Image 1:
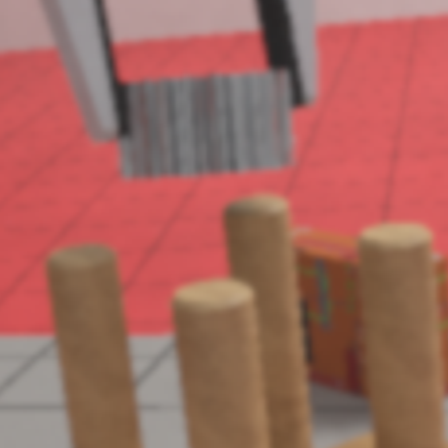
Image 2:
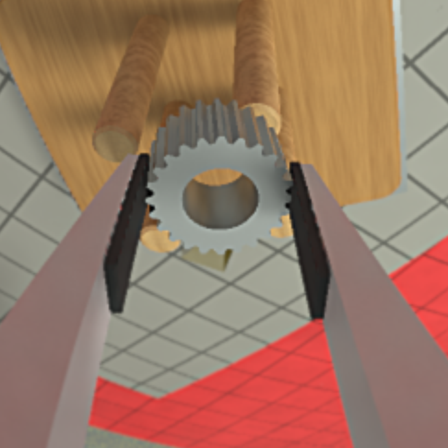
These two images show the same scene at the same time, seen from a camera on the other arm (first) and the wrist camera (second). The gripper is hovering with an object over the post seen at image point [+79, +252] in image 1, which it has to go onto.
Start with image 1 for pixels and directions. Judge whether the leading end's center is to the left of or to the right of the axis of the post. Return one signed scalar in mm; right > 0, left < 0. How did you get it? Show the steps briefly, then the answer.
Leading end at (208, 172), post at (79, 252)
Gap along the axis ≈ 7.6 mm
Pushed straight on, it lands at (213, 215)
Its miss has a component of 137.0 px right
Scale that way ≈ 6.2 px/mm
Offset = 137.0 / 6.2 = 22.1 mm
Answer: 22.1

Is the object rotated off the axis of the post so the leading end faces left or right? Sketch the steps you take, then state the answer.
Leading end at (208, 172)
10 mm back along its center line: (203, 111)
If it were straight, that would be at (201, 112)
The difference has a component of 2.8 px right
At about 6.11 px/mm, that's 2.8 / 6.11 = 0.5 mm
Its rear end leans asin(0.5 / 10) = 3° that way, so its leading end points left
Answer: left

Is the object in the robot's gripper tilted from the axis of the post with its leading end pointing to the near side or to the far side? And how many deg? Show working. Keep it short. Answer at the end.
If it were straight, the object would be seen about 78° from end-on
It's seen about 88° from end-on
Its rear end leans 88 - 78 = 10° to the far side, so its leading end points to the near side
Answer: near side, 10°

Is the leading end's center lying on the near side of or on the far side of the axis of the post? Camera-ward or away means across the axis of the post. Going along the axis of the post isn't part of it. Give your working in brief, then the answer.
Image 1: leading end at (208, 172), post at (79, 252)
Image 2: leading end at (215, 157), post at (114, 147)
Let g be the gap along the axis, d the offset away from image 1's camera, and s the offset to the right in image 1
s ≈ 22.1 mm
In image 1 it looks 10.3 mm out along the axis: 0.97 g + 0.26 d - 0.01 s = 10.3
In image 2 it looks -4.7 mm out along the axis: 0.67 g - 0.74 d - 0.02 s = -4.7
Solving: g = 7.5 mm, d = 12.5 mm
Answer: far side
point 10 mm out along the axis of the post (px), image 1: (70, 191)
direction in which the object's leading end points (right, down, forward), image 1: [0.07, 0.99, 0.11]
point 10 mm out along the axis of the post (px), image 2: (105, 175)
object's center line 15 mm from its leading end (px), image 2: (220, 198)
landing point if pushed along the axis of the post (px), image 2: (217, 136)
